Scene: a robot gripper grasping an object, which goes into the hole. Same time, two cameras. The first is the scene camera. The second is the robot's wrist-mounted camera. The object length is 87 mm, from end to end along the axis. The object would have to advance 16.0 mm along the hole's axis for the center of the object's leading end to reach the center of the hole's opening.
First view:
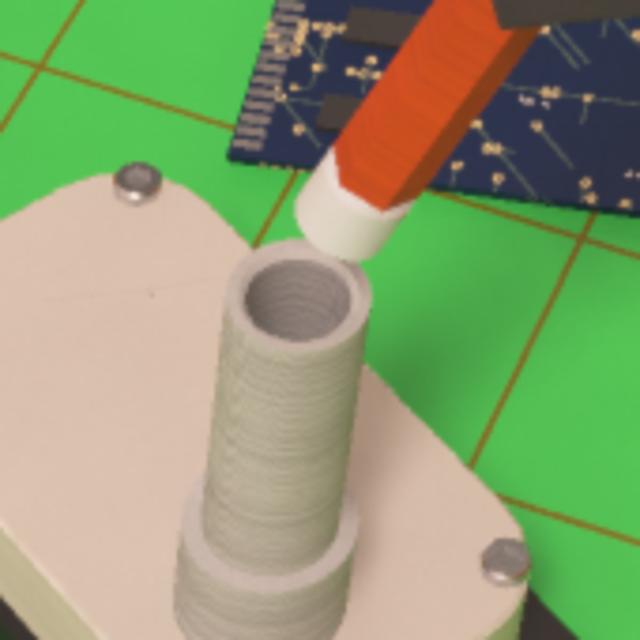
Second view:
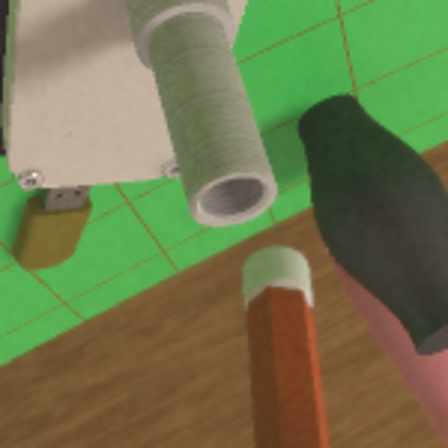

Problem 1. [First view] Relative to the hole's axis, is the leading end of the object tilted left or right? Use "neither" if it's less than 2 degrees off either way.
left
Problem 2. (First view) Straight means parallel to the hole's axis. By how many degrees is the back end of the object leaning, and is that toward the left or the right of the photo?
20°, toward the right.
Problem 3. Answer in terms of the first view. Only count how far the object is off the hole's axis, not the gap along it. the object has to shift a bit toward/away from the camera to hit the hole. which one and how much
away, 4.6 mm
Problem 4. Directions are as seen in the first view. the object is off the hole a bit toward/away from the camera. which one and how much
toward, 4.6 mm
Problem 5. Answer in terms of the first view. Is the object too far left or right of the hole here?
right
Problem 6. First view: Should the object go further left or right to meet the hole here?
left
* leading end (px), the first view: [336, 226]
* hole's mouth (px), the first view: [299, 295]
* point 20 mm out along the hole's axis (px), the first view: [316, 159]
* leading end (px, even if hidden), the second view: [275, 266]
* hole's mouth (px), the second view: [233, 200]
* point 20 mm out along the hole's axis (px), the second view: [266, 308]
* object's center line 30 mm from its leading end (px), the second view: [290, 429]
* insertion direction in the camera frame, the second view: [-0.29, -0.88, 0.38]
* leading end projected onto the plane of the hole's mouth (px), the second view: [248, 179]
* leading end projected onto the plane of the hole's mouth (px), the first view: [322, 333]
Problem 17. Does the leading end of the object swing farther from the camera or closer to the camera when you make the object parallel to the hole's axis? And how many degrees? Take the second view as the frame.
closer, 18 degrees
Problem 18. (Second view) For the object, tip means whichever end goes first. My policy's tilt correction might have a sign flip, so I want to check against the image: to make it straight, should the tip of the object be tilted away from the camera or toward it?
The tip should be tilted toward the camera.
